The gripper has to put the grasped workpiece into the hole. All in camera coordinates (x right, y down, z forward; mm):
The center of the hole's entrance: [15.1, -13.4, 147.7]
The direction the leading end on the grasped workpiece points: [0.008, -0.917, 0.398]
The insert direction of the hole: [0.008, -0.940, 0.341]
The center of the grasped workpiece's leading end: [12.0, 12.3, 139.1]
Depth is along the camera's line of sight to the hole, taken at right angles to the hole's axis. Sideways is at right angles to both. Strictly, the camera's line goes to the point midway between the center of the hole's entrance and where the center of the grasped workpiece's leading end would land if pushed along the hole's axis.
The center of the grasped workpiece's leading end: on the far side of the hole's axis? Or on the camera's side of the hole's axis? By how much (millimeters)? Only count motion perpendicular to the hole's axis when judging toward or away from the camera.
Far side, 0.4 mm
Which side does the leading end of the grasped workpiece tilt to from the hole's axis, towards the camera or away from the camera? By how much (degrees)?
Away, 4 degrees
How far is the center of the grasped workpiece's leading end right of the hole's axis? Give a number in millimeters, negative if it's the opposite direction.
-2.9
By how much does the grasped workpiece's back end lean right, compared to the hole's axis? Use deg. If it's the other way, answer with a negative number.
0
